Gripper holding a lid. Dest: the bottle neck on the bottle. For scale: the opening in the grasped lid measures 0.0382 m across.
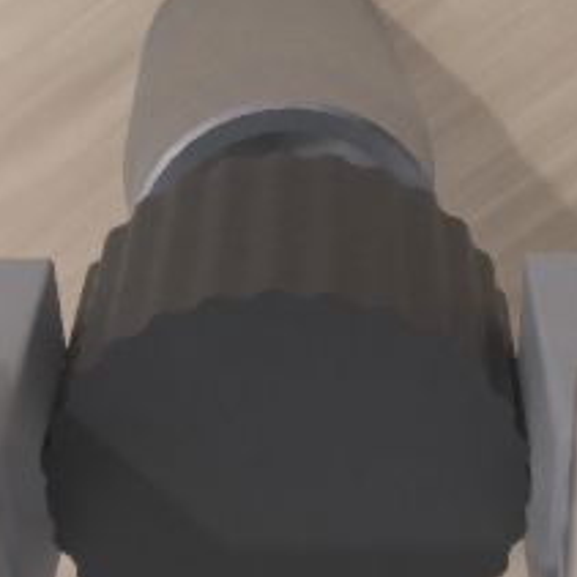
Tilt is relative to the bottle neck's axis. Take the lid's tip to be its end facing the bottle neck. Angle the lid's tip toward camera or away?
away

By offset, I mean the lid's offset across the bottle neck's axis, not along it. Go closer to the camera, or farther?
Farther.

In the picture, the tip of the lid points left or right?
right
